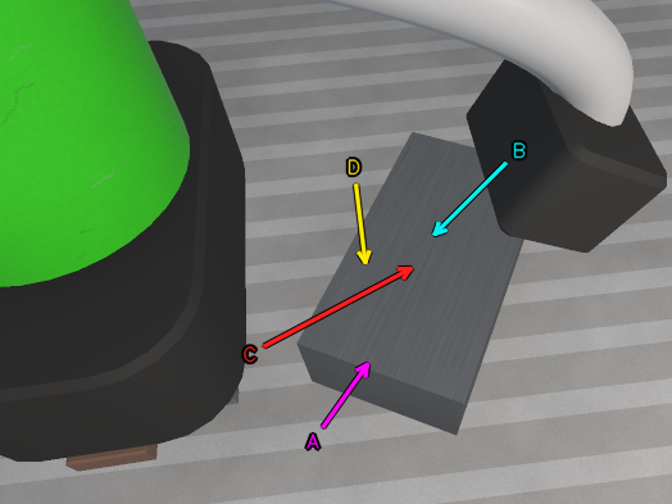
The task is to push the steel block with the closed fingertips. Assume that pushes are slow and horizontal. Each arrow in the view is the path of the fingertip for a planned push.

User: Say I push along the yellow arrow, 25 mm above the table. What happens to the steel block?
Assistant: It slides, and turns counterclockwise by about 10° (seen from above).
